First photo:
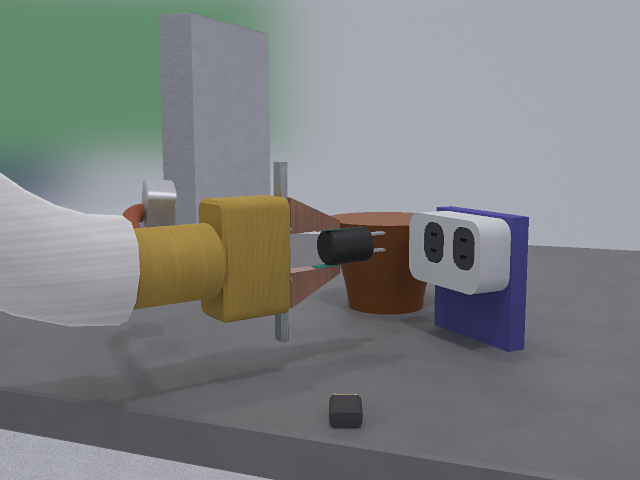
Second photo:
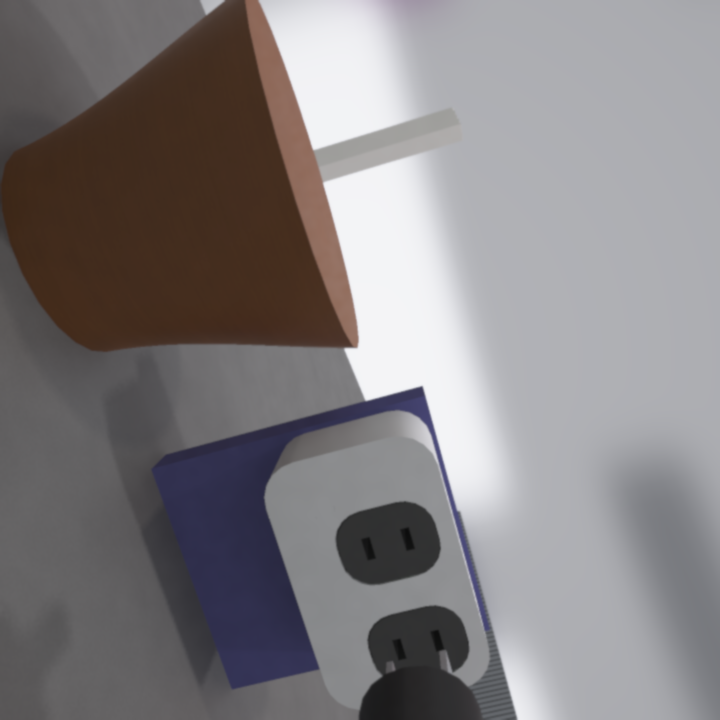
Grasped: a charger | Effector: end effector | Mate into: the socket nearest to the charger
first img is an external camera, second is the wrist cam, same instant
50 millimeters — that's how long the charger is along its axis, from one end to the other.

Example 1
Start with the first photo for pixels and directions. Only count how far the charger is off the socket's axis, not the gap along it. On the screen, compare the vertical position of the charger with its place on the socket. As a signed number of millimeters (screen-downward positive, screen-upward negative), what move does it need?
+4 mm
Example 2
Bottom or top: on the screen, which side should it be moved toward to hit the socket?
bottom
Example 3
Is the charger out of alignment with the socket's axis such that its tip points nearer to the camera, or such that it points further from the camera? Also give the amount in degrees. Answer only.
0°
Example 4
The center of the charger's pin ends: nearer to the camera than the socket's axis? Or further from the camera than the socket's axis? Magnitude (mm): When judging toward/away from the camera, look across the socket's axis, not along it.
nearer, 7 mm
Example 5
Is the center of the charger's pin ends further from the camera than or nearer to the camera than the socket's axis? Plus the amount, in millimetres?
nearer, 7 mm
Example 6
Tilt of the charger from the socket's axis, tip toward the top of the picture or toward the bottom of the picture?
up
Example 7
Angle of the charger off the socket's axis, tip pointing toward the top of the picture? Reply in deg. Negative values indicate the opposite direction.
+2
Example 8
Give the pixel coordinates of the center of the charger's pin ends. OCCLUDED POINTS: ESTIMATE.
[383, 240]
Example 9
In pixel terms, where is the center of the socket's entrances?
[433, 242]
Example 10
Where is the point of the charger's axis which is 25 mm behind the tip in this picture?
[354, 244]
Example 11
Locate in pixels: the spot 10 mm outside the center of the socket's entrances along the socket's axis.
[423, 243]
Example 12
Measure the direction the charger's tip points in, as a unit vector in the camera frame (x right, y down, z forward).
[0.88, -0.10, 0.46]
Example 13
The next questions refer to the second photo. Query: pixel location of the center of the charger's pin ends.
[419, 666]
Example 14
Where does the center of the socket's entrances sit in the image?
[387, 544]
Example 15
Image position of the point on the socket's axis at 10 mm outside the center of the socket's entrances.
[388, 560]
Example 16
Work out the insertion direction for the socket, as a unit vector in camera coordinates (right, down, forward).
[0.04, -0.19, 0.98]
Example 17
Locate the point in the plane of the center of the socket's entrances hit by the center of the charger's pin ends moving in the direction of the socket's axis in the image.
[410, 556]
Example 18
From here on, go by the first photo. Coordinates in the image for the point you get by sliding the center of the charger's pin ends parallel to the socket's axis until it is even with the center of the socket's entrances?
[438, 236]
